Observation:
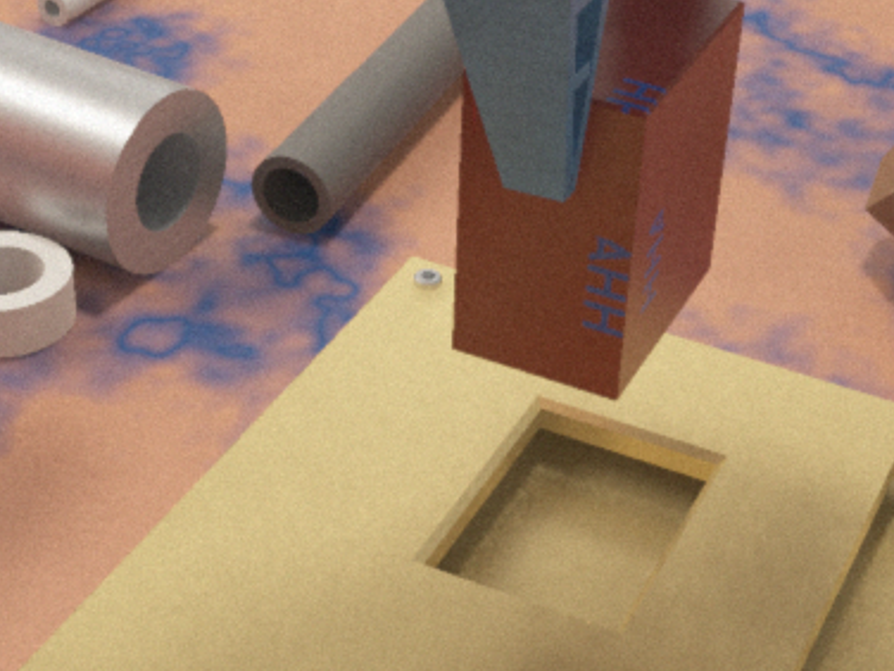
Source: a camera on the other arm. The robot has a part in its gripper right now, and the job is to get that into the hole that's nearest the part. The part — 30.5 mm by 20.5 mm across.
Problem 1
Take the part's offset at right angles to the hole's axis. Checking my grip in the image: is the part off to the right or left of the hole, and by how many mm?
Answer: Left, 1.1 mm
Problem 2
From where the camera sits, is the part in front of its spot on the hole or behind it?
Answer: behind
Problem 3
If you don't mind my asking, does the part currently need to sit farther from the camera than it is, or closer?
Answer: closer
